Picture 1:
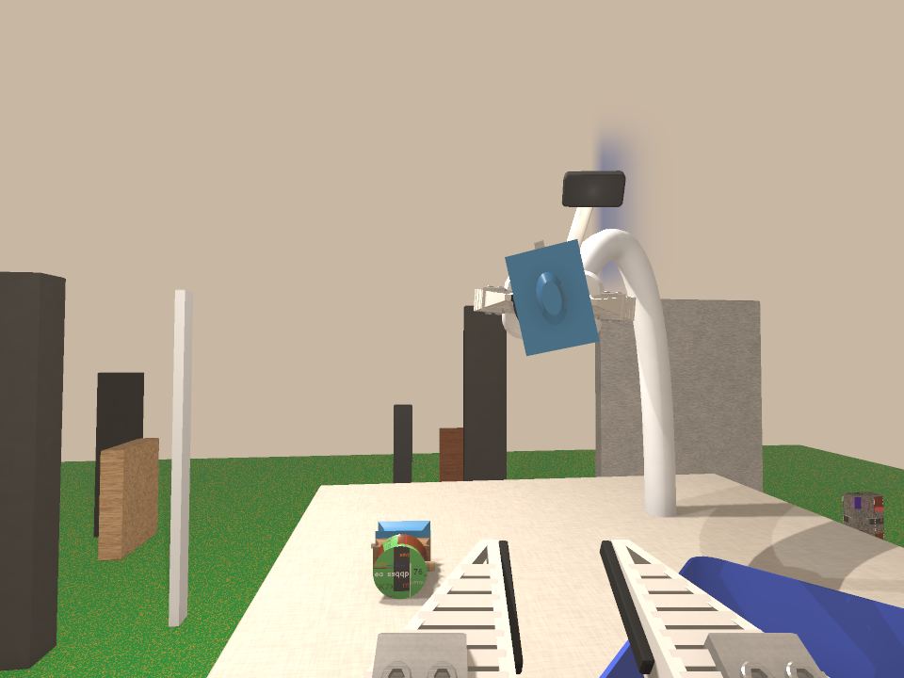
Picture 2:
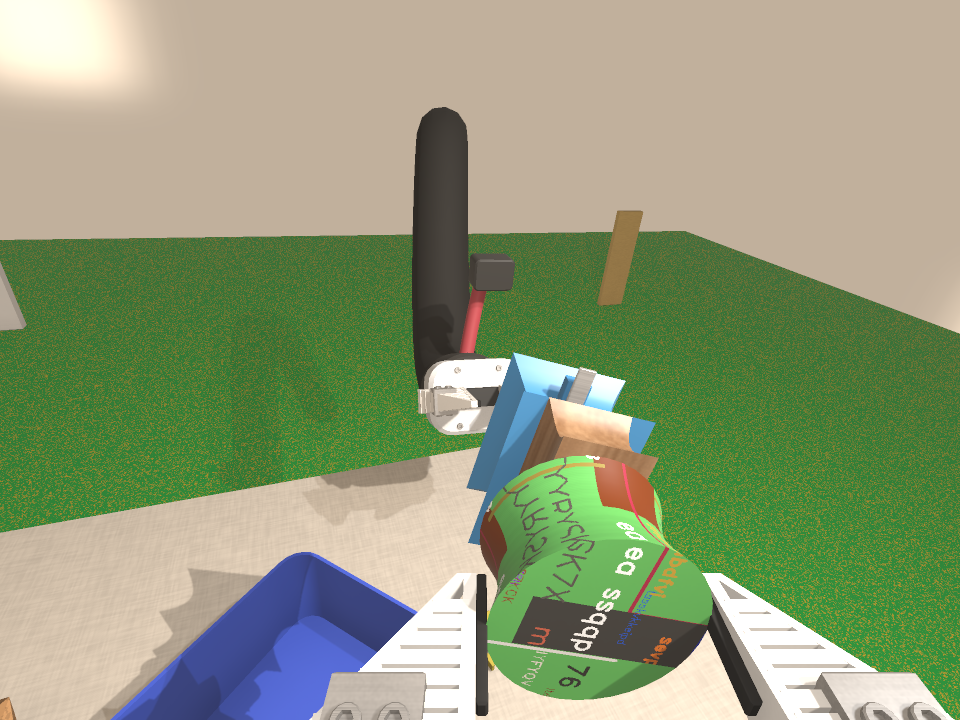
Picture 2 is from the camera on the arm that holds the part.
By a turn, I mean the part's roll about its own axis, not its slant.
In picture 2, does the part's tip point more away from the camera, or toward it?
Away
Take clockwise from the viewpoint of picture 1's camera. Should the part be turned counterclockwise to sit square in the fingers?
No
